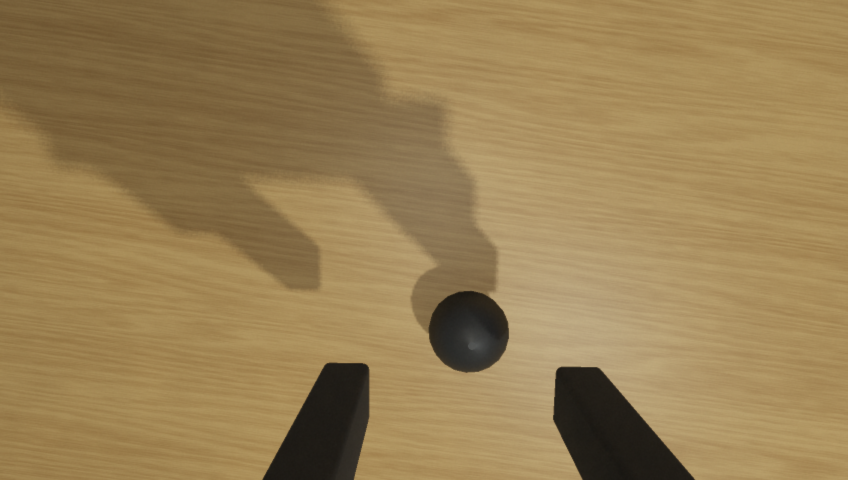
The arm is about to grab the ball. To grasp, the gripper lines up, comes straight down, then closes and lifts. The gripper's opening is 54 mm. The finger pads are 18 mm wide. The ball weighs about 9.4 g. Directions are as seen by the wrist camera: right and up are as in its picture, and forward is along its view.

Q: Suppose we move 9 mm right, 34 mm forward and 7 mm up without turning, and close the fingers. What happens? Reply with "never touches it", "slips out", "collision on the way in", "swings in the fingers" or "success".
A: slips out

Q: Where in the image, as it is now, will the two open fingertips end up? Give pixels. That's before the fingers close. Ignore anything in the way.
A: (405, 343) and (553, 345)

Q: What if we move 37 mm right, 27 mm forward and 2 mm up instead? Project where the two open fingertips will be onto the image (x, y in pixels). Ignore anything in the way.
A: (482, 362) and (637, 365)

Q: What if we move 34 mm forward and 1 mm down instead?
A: (380, 365) and (528, 368)

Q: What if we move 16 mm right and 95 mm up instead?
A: (425, 70) and (609, 72)

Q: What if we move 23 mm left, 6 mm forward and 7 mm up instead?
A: (295, 361) and (472, 364)
